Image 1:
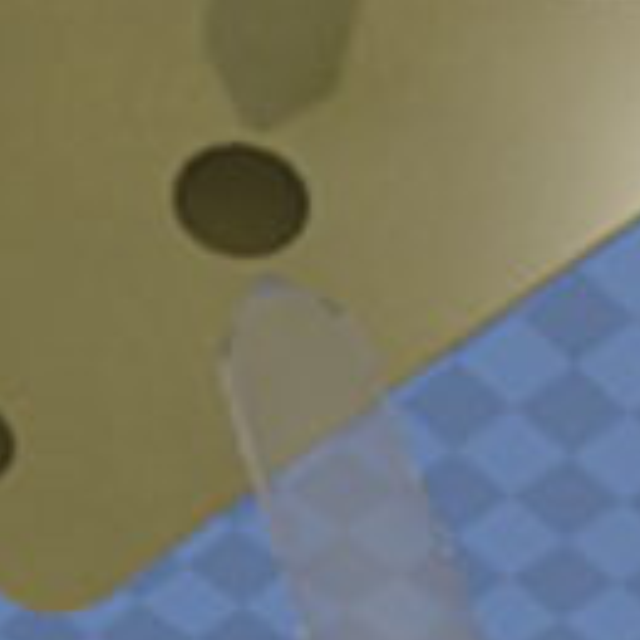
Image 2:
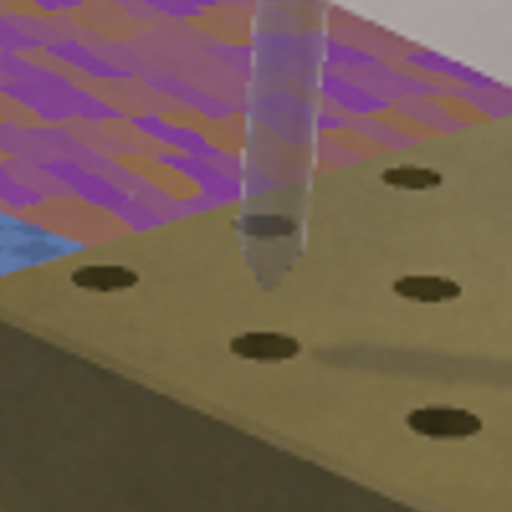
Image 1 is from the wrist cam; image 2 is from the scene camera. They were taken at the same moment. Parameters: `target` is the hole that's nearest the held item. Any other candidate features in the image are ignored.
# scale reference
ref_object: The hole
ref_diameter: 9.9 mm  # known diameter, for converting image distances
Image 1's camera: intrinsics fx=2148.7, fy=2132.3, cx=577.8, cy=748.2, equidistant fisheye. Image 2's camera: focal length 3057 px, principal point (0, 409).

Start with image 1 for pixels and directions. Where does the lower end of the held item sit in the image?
(266, 288)
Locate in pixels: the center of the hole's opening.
(240, 201)
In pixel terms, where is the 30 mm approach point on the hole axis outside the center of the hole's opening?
(167, 472)
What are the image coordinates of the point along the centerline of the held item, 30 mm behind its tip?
(369, 574)
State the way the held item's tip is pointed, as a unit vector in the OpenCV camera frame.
[-0.30, -0.70, 0.65]
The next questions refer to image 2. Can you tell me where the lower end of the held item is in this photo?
(267, 286)
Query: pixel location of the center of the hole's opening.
(265, 346)
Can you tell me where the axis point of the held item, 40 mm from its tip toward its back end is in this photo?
(288, 51)
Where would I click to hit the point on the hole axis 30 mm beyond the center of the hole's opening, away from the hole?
(273, 142)
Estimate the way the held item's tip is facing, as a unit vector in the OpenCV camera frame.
[-0.01, 0.73, 0.69]
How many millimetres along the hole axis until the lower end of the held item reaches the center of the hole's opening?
10.4 mm
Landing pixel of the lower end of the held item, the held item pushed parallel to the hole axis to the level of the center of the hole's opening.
(264, 355)
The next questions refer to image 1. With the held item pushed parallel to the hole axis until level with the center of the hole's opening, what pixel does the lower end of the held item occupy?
(287, 205)
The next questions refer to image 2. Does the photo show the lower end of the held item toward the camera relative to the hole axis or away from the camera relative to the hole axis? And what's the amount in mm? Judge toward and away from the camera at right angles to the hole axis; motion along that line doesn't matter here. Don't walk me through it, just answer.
toward, 3.3 mm
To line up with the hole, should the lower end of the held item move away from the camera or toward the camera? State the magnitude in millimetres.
away, 3.3 mm
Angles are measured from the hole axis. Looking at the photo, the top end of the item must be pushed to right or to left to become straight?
left
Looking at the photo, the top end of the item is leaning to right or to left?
right
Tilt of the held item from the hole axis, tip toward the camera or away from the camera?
away
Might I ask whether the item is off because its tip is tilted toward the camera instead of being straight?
No
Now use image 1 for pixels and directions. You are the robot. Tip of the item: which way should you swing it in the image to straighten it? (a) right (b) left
a
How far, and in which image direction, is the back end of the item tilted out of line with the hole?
18° to the right
